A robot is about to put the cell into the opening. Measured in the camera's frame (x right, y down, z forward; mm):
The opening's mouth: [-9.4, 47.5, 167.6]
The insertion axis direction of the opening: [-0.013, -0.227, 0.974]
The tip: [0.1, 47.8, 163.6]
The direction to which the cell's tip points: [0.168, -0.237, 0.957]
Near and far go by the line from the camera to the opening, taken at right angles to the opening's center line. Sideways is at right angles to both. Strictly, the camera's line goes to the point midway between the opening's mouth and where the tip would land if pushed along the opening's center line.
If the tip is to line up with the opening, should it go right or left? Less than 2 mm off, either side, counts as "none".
Left
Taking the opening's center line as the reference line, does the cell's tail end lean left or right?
Left
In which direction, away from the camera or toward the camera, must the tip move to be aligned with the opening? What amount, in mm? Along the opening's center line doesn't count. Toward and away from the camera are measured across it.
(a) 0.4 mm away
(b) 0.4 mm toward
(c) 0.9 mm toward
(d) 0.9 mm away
d
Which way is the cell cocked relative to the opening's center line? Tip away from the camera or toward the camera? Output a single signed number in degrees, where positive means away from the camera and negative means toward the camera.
-1
